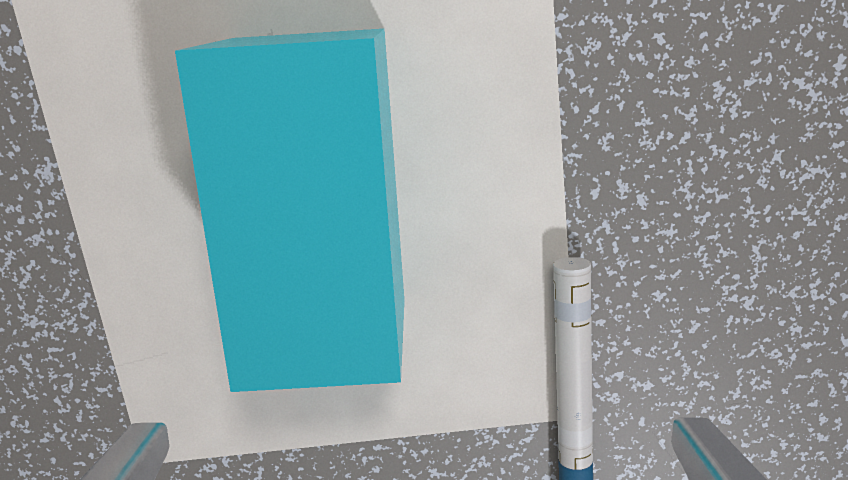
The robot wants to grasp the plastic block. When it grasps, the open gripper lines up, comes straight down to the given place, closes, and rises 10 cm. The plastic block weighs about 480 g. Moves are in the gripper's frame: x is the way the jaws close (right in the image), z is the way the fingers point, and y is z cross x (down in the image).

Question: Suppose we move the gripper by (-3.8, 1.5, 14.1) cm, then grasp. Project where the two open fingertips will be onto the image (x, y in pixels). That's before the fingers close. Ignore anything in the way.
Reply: (193, 255) and (441, 253)

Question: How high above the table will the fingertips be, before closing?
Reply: 4.9 cm

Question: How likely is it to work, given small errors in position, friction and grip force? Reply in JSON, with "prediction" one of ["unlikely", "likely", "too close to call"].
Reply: {"prediction": "likely"}

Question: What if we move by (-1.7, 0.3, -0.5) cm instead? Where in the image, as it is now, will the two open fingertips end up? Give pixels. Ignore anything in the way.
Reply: (62, 470) and (582, 465)

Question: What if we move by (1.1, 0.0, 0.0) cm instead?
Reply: (228, 436) and (731, 431)

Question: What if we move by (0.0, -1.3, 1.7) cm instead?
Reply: (187, 332) and (651, 328)

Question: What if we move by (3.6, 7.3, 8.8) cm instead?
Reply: (389, 475) and (669, 472)

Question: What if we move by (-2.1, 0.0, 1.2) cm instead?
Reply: (83, 401) and (547, 397)
